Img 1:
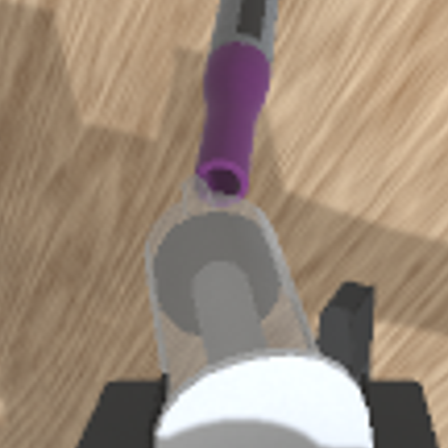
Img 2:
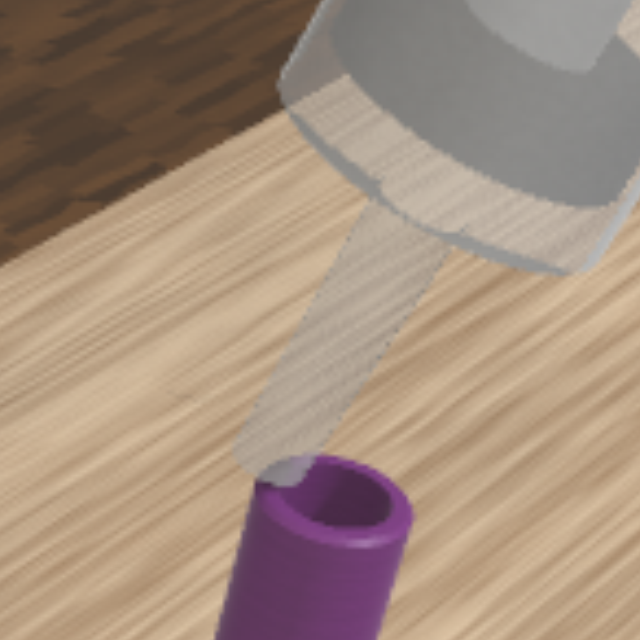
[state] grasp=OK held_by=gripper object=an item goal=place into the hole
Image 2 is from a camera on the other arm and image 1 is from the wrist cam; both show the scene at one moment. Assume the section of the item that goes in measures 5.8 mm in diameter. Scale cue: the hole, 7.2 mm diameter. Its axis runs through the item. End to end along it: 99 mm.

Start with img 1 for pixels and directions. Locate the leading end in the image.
[194, 186]
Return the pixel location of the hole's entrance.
[220, 184]
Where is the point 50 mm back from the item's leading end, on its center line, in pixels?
[234, 342]
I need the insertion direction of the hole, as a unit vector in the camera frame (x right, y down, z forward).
[0.00, -0.54, 0.84]
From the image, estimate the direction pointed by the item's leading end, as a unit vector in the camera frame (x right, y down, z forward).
[-0.22, -0.45, 0.87]
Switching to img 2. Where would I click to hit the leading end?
[266, 462]
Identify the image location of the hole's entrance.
[336, 495]
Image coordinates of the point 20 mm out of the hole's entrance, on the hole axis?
[409, 234]
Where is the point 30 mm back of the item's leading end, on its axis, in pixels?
[492, 88]
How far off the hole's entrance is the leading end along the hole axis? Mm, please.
0.7 mm
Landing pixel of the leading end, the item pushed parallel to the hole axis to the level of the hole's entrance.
[264, 471]
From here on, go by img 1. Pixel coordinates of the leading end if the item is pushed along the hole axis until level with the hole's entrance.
[194, 184]
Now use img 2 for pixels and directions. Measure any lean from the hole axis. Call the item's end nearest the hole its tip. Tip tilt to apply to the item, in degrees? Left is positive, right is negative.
-13°
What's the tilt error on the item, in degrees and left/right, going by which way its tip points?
13° left
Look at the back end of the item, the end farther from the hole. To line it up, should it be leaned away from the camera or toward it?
Toward it
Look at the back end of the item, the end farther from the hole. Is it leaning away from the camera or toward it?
Away
